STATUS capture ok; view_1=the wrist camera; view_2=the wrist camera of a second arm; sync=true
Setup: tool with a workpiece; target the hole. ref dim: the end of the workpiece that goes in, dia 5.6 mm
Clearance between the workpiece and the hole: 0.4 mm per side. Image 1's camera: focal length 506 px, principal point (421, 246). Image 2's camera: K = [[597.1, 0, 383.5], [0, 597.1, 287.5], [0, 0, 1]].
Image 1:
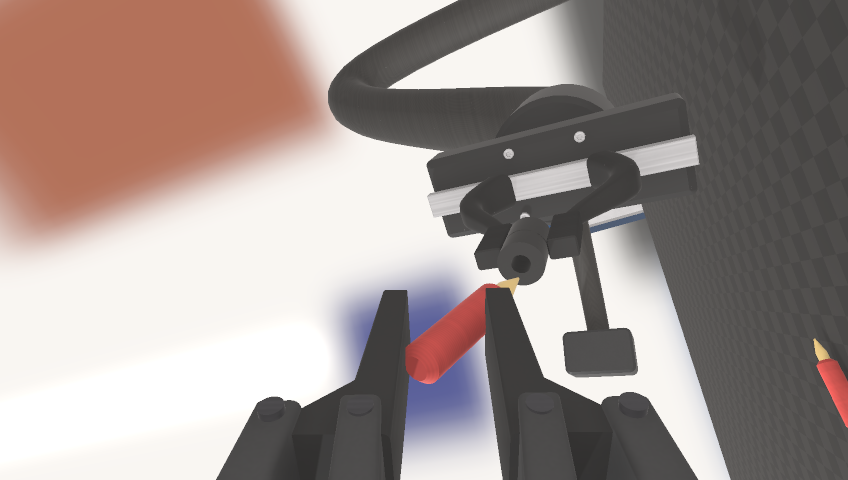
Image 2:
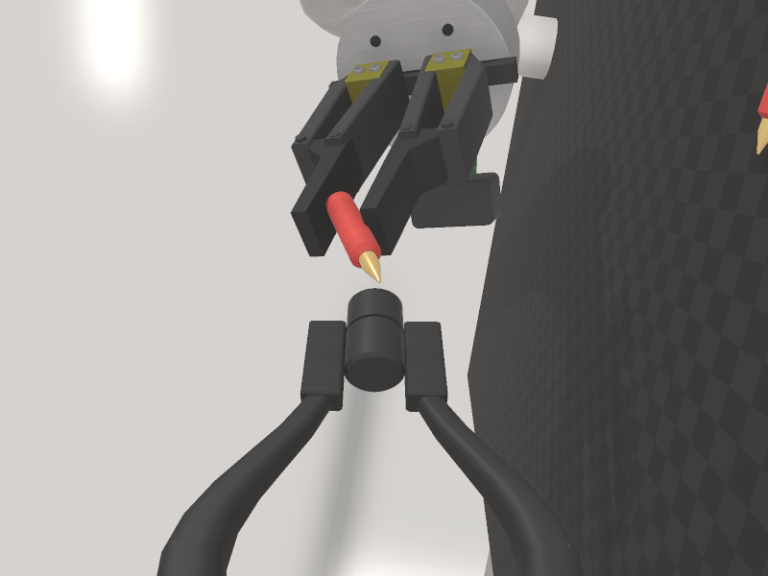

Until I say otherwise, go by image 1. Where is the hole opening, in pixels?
(520, 264)

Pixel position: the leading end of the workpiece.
(518, 278)

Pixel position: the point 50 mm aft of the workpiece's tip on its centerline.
(417, 366)

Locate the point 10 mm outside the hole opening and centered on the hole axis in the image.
(516, 278)

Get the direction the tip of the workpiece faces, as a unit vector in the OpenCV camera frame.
[0.59, -0.35, 0.72]

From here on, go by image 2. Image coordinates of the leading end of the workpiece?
(379, 281)

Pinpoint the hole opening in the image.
(375, 308)

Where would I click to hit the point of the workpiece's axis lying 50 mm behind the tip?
(338, 203)

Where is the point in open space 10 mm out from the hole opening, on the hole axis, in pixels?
(375, 285)

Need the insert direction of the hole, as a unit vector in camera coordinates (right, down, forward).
[0.00, 0.66, -0.75]

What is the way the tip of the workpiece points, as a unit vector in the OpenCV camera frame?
[0.30, 0.58, -0.76]

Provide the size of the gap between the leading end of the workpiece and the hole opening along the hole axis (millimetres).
12.4 mm

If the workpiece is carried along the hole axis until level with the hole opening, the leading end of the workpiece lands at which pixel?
(379, 311)

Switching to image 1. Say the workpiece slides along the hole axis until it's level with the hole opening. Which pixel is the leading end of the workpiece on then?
(524, 261)

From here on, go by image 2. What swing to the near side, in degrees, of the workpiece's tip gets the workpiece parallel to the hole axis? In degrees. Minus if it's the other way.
-4.7

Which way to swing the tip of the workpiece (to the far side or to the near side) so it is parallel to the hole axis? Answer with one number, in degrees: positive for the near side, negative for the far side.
-4.7

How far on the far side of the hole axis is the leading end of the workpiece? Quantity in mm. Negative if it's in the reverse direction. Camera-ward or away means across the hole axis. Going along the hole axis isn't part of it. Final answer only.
0.9

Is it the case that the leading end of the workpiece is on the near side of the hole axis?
No

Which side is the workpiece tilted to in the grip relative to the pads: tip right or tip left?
Right

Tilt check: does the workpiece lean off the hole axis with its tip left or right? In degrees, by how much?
Right, 17.3°

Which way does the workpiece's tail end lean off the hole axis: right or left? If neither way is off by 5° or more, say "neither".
Left

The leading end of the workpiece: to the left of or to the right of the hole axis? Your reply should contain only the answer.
Right

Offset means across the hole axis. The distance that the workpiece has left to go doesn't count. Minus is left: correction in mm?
-1.2 mm
